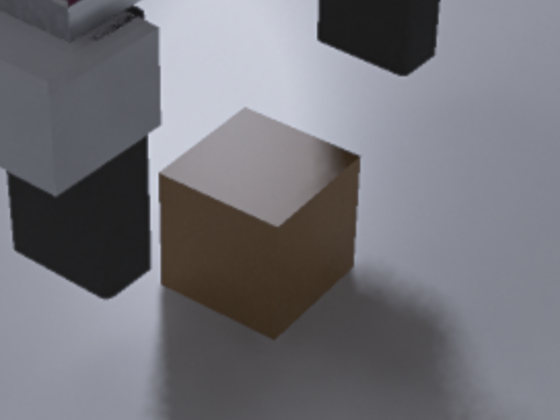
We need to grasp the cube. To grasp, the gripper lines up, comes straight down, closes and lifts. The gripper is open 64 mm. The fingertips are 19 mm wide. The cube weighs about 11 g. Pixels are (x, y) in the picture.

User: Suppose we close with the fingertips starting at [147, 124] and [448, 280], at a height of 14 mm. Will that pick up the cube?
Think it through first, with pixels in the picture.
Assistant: Way in: clear.
The fingers overlap it by 9 mm from their tips.
Width at the pads: 23 mm
Once gripped, the pads press on it head-on.
Weight: about 11 g
Center of mass: [259, 221], 6 mm horizontally from the middle of where it's gripped
The pads can hold that.
Answer: Yes
